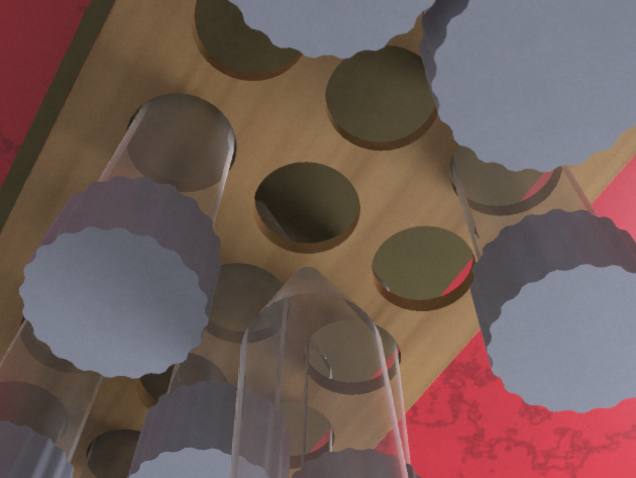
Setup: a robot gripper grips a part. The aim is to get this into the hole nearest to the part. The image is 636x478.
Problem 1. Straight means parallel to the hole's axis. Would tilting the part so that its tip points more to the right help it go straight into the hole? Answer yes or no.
yes

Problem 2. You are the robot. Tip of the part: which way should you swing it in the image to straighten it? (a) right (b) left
a

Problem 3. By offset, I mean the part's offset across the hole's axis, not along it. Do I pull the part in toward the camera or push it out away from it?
Push it out away from the camera, 2.3 mm.

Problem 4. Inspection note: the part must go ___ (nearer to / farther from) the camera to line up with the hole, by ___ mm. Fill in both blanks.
Farther from, 2.3 mm

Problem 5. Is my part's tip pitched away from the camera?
Yes.

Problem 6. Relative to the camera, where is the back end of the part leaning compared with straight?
Toward the camera

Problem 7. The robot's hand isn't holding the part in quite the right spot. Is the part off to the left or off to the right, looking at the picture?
It's off to the right.
